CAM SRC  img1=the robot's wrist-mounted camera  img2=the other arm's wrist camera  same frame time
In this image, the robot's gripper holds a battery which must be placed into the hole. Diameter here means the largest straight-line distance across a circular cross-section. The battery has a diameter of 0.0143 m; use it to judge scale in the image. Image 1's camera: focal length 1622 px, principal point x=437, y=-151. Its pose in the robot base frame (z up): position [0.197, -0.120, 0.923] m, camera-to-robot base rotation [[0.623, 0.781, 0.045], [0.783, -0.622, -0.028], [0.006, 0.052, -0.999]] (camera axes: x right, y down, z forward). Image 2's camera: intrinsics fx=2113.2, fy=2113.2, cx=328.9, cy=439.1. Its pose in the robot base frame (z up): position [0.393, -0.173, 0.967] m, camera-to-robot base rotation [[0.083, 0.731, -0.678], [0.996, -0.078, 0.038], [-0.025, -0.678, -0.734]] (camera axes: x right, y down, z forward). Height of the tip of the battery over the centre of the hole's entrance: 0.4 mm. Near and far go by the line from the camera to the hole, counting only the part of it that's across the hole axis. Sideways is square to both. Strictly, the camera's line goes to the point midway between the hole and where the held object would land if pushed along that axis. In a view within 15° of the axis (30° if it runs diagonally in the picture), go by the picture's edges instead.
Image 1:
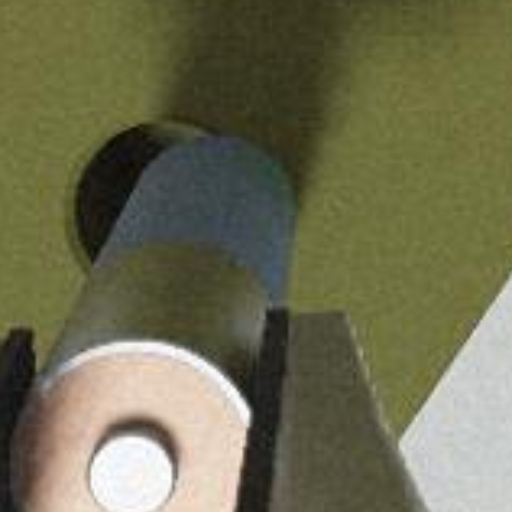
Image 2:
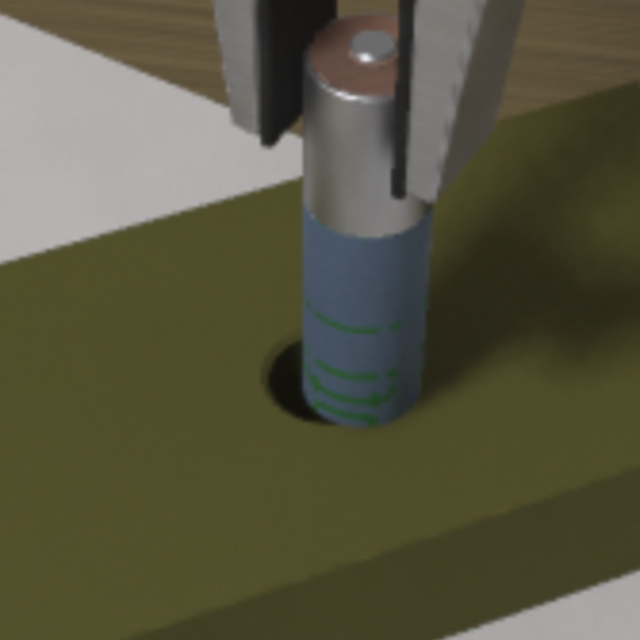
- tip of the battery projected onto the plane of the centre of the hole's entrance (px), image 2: x=361, y=387
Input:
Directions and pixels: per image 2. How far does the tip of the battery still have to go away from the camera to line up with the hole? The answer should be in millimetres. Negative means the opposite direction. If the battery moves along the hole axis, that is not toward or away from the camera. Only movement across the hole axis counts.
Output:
2.7
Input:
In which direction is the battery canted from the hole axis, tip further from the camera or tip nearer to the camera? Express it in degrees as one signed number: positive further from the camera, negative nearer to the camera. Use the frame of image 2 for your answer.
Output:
1
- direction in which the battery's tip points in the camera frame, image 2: [-0.01, 0.66, 0.75]
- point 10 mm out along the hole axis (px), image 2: x=329, y=313
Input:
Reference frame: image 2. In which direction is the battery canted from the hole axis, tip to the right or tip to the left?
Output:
left
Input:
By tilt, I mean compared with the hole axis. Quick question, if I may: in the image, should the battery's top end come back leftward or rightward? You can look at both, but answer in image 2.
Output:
It should come back 2° leftward.
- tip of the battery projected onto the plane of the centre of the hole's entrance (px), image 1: x=214, y=215
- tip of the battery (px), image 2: x=361, y=385
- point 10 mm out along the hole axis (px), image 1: x=142, y=247
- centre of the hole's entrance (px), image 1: x=162, y=213
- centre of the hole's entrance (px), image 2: x=331, y=372
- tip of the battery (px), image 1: x=213, y=216
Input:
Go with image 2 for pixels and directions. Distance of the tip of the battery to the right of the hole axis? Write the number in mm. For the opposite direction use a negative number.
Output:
3.6
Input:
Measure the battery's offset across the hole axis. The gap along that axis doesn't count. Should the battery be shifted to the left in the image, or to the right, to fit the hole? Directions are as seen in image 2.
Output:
It should be shifted to the left.
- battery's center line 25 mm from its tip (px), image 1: x=182, y=314
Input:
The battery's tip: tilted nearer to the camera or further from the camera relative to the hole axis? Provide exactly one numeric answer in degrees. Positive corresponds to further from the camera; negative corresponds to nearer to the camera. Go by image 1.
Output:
1
